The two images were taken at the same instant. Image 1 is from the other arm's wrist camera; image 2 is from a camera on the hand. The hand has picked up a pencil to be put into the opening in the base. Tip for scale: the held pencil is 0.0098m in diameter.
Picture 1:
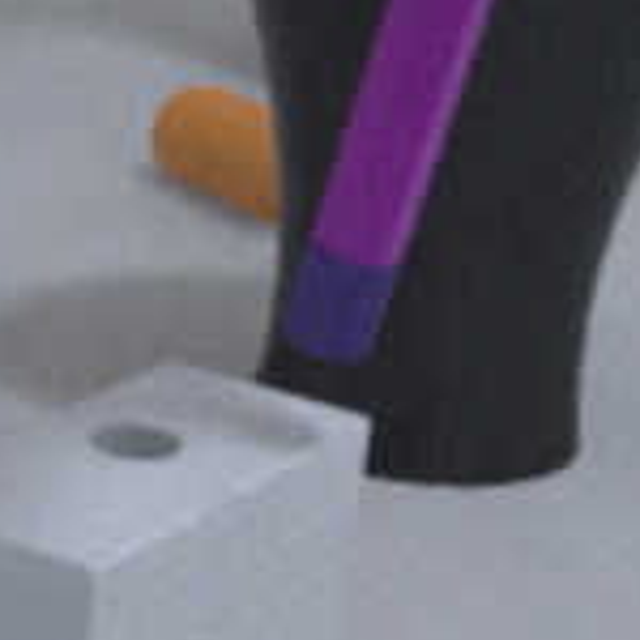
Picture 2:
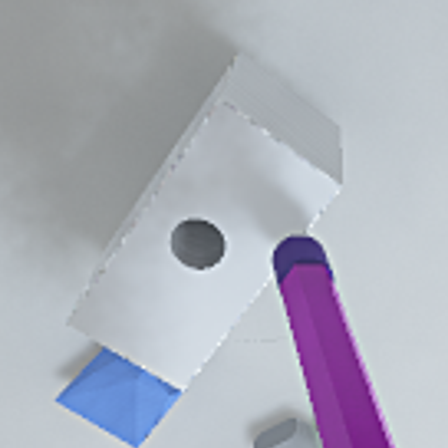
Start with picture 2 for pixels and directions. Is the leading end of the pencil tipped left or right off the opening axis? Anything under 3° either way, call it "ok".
left
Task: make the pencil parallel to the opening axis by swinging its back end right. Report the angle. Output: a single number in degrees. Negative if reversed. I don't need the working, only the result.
-11
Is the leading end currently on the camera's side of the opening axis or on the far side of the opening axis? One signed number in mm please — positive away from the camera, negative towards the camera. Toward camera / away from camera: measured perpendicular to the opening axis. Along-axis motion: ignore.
-7.0
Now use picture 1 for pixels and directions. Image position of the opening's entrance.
(134, 442)
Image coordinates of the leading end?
(323, 345)
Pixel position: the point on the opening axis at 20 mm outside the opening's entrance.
(151, 264)
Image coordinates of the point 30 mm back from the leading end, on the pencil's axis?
(413, 78)
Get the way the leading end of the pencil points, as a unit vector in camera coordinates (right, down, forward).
[-0.24, 0.84, 0.49]
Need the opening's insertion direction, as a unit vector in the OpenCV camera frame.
[-0.06, 0.89, 0.45]
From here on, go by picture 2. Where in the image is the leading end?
(298, 257)
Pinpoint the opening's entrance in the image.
(197, 244)
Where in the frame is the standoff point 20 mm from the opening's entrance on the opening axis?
(183, 288)
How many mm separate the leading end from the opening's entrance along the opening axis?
11.4 mm
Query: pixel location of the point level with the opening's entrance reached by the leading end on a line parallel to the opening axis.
(300, 233)
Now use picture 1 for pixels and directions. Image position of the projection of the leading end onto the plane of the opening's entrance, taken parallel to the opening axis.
(310, 443)
